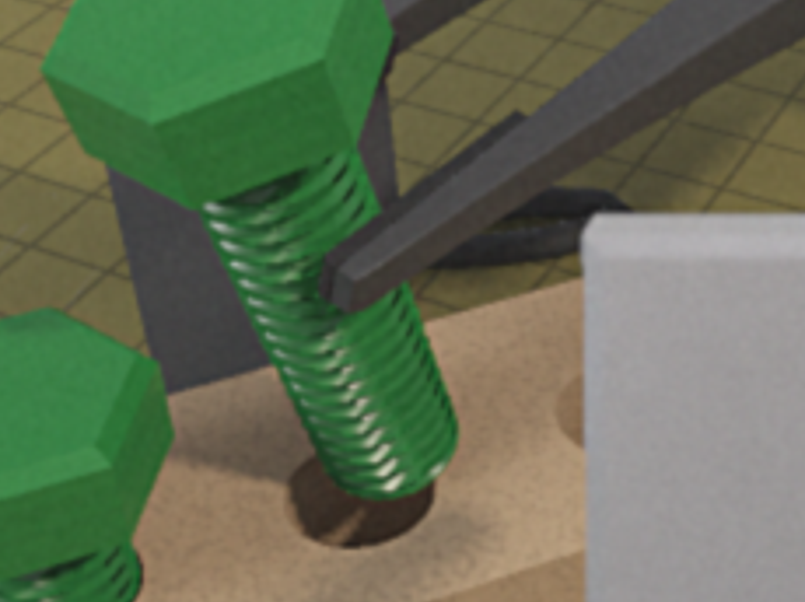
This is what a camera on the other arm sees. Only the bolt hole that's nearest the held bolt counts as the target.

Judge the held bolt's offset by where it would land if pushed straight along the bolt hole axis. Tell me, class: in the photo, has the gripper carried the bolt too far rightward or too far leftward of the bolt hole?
It has carried it too far rightward.
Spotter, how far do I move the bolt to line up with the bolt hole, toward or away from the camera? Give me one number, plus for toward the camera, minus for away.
+5 mm
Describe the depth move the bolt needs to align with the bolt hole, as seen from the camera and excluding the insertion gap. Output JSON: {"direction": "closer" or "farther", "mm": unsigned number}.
{"direction": "closer", "mm": 5}
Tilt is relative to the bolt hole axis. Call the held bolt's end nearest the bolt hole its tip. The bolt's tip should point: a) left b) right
a
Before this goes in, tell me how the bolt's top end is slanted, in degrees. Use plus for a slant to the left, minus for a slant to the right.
+11°
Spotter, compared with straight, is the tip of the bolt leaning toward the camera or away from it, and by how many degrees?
Away from the camera, 7°
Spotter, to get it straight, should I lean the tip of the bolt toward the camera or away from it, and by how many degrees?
Toward the camera, 7°
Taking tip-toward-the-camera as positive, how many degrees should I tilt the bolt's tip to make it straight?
7 degrees
